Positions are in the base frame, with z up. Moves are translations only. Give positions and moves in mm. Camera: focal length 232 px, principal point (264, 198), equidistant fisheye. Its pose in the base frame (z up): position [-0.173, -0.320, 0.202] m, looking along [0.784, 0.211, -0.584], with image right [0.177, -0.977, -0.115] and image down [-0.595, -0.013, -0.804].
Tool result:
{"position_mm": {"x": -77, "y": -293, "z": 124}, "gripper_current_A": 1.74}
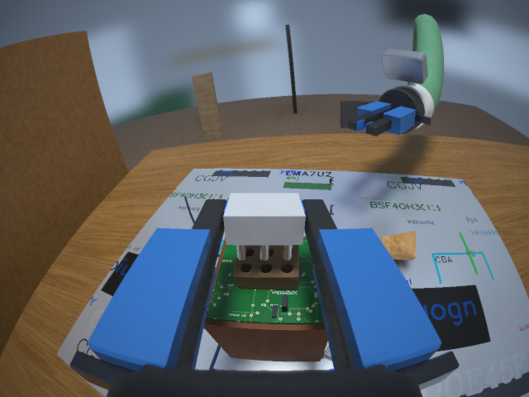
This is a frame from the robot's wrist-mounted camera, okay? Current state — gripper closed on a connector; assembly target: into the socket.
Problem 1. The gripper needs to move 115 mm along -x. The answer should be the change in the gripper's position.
{"x": -115, "y": 0, "z": 0}
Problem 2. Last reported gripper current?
1.74 A
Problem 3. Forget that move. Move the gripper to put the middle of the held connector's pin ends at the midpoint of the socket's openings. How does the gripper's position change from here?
{"x": 2, "y": 0, "z": -10}
